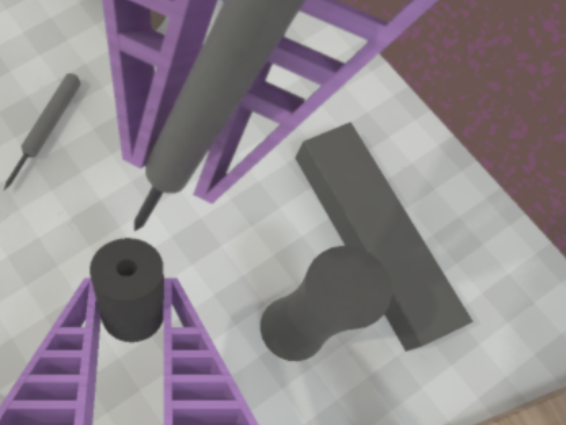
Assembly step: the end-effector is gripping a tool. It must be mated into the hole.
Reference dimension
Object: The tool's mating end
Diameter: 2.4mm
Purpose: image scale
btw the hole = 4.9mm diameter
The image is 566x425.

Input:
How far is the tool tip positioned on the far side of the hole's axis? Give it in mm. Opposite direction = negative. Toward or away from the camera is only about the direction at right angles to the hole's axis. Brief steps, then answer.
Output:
Tip at [134, 230], hole at [126, 267]
Gap along the axis ≈ 16.1 mm
Pushed straight in, it lands at [138, 272]
Its miss has a component of 6.4 px closer to the camera
Scale that way ≈ 3.56 px/mm
Offset = 6.4 / 3.56 = 1.8 mm
Answer: -1.8
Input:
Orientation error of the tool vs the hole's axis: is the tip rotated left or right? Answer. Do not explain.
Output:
left
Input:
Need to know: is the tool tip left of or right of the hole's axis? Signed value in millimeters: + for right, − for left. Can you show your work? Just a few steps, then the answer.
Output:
Tip at [134, 230], hole at [126, 267]
Gap along the axis ≈ 16.1 mm
Pushed straight in, it lands at [138, 272]
Its miss has a component of 11.5 px right
Scale that way ≈ 4.24 px/mm
Offset = 11.5 / 4.24 = 2.7 mm
Answer: 2.7
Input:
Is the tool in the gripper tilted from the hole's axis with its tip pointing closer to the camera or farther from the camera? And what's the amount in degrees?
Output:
farther, 11°
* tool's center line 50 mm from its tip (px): [246, 31]
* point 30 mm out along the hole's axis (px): [114, 177]
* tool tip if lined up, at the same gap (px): [120, 225]
